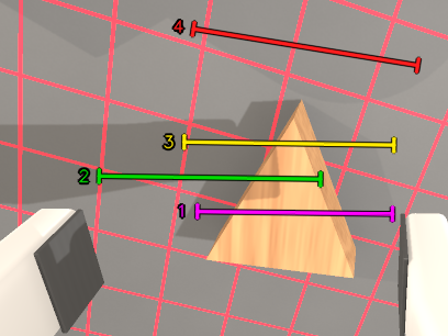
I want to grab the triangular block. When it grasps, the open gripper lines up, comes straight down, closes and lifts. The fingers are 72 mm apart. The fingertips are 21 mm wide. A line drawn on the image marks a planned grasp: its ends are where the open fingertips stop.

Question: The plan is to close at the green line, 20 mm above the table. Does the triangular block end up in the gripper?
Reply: No.
